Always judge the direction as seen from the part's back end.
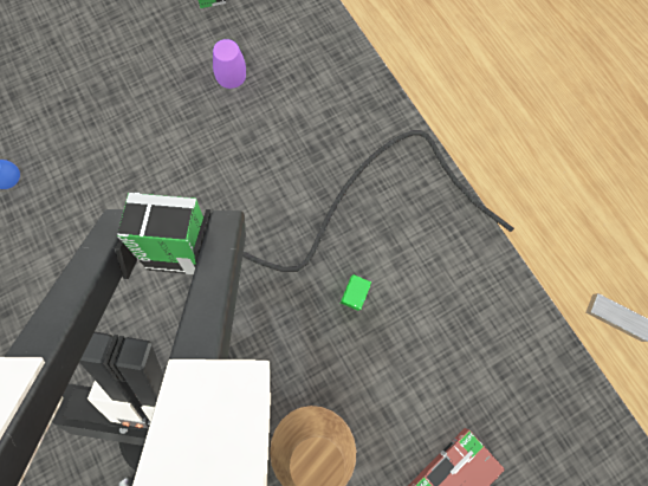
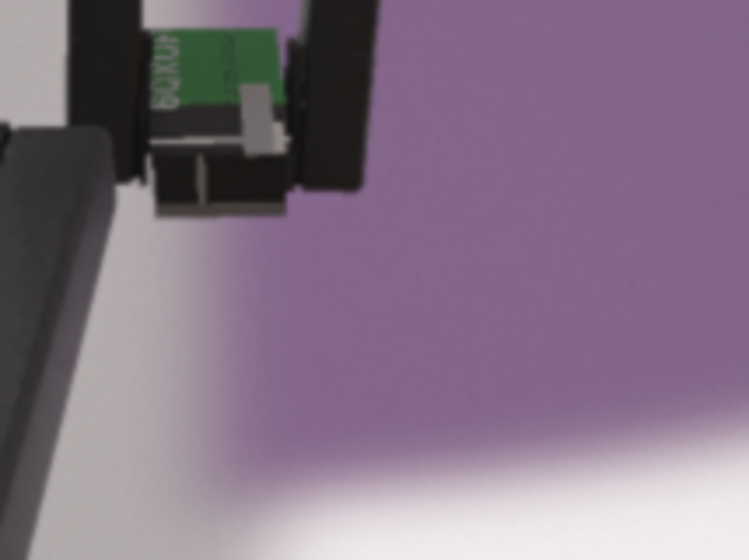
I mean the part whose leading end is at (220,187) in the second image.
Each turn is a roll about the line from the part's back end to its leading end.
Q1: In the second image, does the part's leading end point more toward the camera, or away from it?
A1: Toward
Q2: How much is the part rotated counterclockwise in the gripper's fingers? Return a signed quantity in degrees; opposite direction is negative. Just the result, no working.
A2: -5
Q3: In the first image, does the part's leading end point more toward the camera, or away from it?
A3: Away
